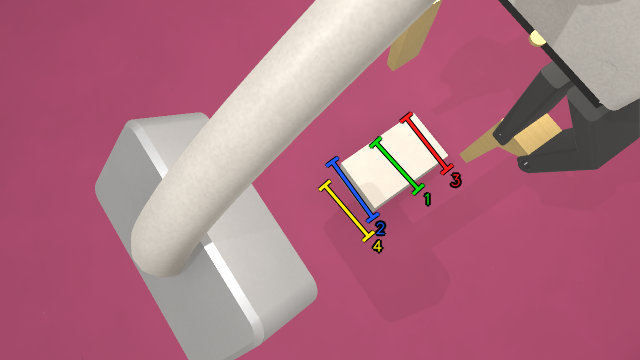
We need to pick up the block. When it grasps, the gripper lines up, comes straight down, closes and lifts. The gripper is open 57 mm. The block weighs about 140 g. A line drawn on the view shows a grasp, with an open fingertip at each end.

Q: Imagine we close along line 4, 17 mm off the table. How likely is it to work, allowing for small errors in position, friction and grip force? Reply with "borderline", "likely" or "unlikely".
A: unlikely
